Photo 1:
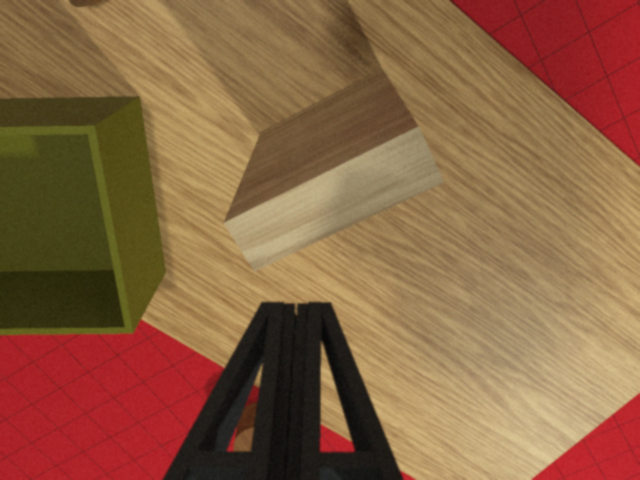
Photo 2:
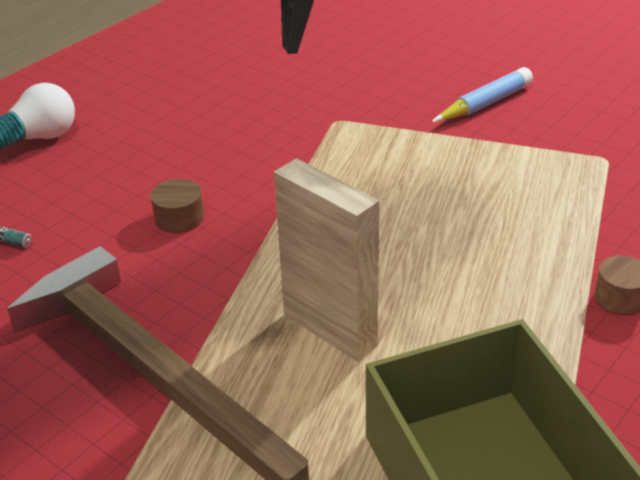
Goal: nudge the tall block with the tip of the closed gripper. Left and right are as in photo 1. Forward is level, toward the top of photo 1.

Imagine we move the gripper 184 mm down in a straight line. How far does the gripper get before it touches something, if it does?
About 110 mm
